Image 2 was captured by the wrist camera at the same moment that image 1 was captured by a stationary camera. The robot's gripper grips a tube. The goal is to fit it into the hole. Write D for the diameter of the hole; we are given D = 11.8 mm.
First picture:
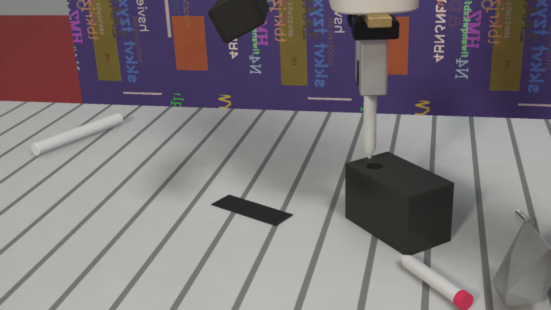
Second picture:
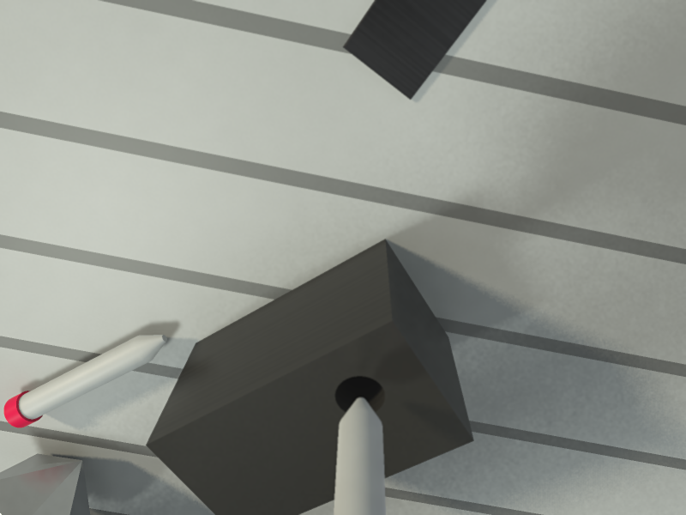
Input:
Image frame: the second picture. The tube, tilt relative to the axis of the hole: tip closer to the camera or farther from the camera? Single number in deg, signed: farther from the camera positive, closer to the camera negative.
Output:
0

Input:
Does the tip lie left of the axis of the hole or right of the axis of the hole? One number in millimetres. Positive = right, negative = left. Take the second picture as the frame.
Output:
0.2

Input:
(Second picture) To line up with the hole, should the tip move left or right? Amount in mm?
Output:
0.2 mm left

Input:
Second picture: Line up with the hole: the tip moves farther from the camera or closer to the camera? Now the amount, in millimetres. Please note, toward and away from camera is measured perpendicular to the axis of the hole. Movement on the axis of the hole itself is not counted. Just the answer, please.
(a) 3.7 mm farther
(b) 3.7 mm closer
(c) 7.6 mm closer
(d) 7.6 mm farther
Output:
a
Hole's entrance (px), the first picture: (374, 166)
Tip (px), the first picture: (369, 158)
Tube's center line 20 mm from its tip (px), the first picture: (369, 132)
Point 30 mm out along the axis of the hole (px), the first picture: (375, 126)
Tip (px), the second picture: (360, 401)
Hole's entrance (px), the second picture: (360, 396)
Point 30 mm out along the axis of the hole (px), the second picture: (358, 503)
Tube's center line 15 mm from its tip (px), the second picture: (360, 452)
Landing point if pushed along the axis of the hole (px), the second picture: (361, 383)
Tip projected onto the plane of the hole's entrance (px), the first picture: (369, 166)
